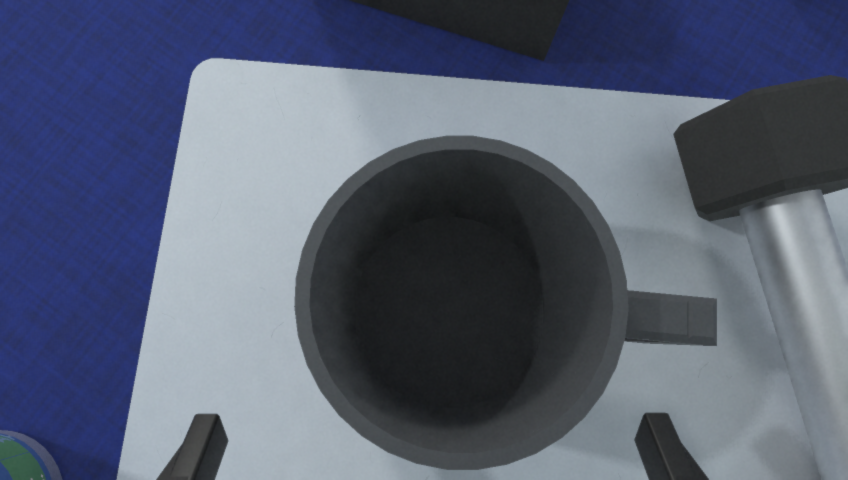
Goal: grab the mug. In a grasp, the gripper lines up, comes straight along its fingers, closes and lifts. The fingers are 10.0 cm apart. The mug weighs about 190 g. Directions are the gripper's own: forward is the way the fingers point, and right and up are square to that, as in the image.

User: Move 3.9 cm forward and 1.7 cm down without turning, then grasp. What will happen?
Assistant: It's held firmly, and lifts cleanly.

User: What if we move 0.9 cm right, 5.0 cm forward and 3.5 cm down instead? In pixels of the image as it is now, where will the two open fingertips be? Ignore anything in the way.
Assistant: [315, 367] and [595, 366]

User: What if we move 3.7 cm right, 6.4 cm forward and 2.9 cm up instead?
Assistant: [388, 191] and [711, 189]

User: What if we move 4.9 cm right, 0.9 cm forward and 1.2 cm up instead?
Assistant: [427, 362] and [839, 361]

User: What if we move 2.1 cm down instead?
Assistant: [242, 476] and [619, 476]
